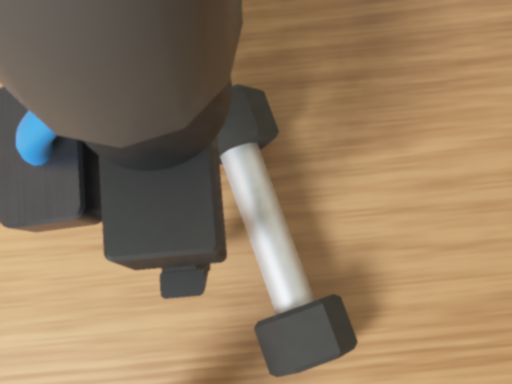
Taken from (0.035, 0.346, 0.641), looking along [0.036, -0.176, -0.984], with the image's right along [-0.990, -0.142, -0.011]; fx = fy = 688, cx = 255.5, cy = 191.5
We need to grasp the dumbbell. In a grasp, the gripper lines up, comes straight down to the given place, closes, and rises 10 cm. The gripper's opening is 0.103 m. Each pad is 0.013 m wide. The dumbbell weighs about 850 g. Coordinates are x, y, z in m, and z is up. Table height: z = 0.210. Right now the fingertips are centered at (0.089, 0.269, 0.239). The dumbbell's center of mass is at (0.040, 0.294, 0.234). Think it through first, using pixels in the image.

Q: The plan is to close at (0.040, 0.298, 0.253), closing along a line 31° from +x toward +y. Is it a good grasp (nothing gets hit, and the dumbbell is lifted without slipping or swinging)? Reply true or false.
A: Open fingertips: (182, 265) and (349, 195)
Their height above the table: 0.043 m
Way in: clear.
Between the pads: nothing. They close 0.007 m short of it.
Answer: false
